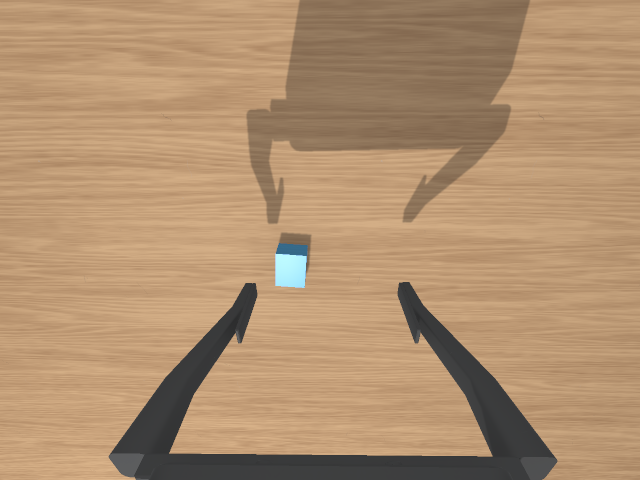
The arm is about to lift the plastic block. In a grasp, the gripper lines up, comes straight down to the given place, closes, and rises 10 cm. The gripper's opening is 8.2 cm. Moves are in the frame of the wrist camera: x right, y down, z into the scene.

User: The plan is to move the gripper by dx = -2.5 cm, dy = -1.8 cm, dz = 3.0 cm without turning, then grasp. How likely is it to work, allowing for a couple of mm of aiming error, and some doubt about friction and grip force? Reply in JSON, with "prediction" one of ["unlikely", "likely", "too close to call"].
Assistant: {"prediction": "likely"}

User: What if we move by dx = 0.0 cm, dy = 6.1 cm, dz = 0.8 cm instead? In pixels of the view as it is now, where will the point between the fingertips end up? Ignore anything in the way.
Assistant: (326, 385)

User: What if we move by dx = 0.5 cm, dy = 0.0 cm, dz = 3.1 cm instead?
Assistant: (332, 280)
